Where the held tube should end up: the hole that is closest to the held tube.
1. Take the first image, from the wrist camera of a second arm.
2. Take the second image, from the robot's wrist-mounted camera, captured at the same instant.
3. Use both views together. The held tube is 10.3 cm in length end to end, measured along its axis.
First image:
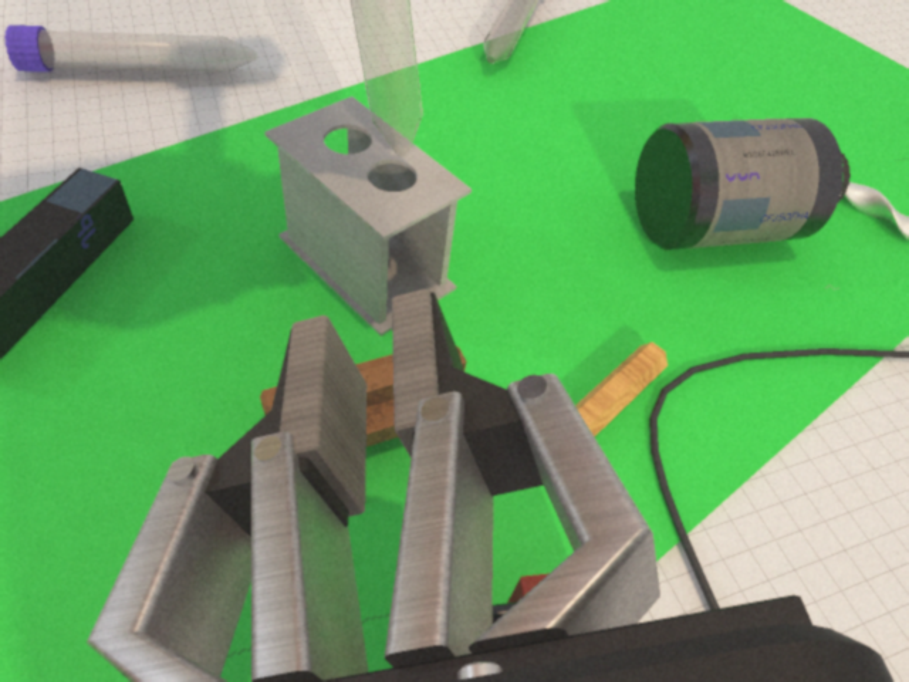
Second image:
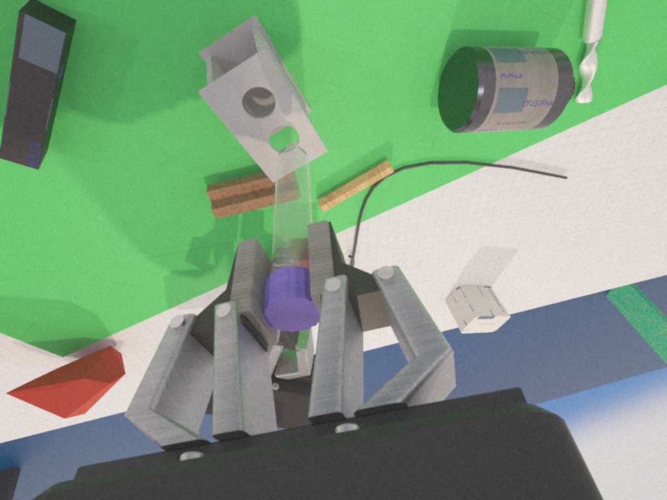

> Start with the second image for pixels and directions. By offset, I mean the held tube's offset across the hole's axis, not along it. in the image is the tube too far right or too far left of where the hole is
too far right

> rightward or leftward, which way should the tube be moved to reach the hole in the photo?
leftward

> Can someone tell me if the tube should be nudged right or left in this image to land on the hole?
It should be nudged left.

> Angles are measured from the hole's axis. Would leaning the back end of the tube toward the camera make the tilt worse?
Yes

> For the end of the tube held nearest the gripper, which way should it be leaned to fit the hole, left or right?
right

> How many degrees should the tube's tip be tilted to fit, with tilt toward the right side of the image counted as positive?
-9°

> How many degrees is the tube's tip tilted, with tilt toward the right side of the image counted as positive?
9°
